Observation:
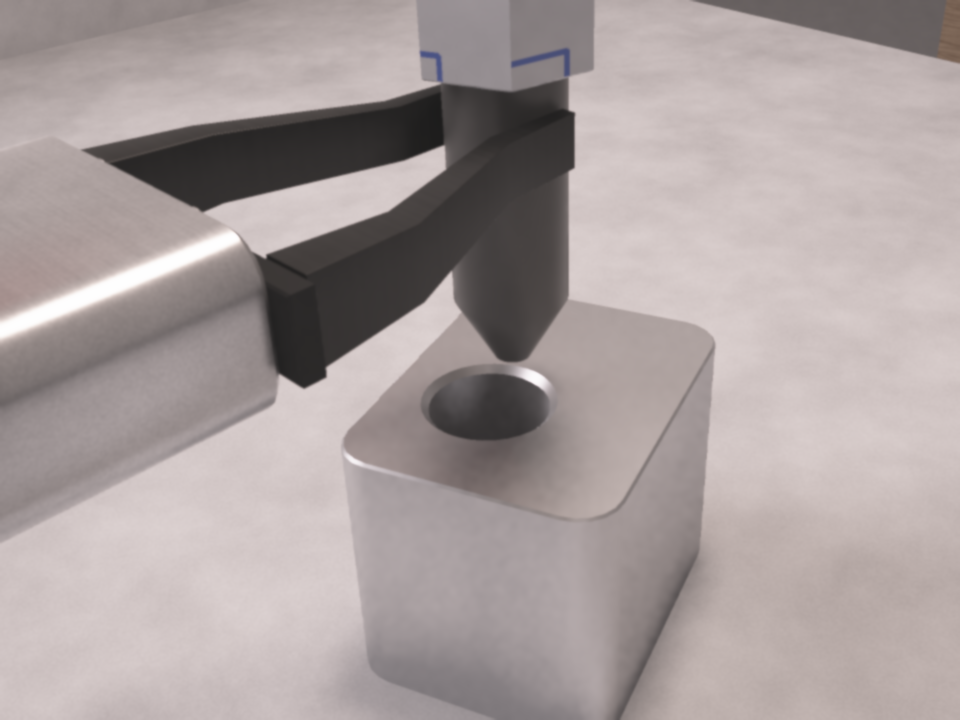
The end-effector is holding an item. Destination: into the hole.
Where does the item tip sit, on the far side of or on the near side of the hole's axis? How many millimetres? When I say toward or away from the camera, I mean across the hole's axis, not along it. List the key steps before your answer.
Lower end at (512, 352), hole at (489, 400)
Gap along the axis ≈ 10.5 mm
Pushed straight in, it lands at (513, 385)
Its miss has a component of 13.7 px to the far side
Scale that way ≈ 2.04 px/mm
Offset = 13.7 / 2.04 = 6.7 mm
Answer: Far side, 6.7 mm
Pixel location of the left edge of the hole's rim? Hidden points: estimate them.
(428, 402)
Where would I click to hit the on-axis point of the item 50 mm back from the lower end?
(507, 180)
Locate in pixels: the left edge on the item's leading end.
(494, 353)
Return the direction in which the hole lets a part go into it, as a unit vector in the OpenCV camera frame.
[0.04, 0.85, 0.53]
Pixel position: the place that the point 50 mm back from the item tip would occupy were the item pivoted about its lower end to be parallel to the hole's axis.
(507, 180)
